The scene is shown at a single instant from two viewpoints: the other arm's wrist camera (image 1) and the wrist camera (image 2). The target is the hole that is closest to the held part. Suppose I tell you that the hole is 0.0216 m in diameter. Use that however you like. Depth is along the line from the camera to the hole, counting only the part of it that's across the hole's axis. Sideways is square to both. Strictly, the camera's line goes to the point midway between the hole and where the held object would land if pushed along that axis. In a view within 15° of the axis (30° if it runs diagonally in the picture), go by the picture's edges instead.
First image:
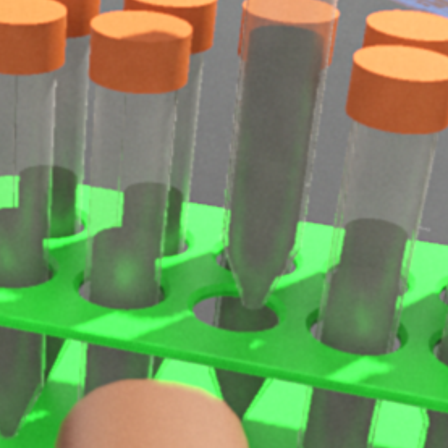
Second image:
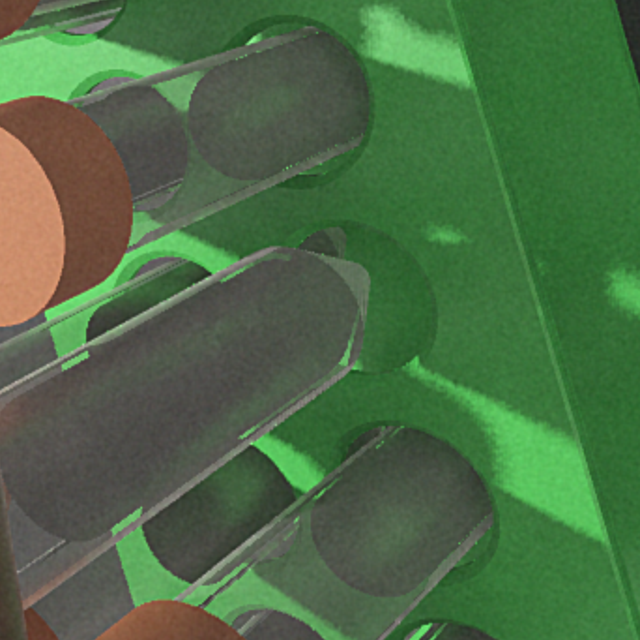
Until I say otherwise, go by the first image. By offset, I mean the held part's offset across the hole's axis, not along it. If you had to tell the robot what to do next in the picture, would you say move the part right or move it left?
I'd say move it left.
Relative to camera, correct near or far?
Far
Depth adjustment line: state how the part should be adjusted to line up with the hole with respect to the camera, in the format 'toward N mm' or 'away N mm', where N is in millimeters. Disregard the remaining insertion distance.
away 4 mm
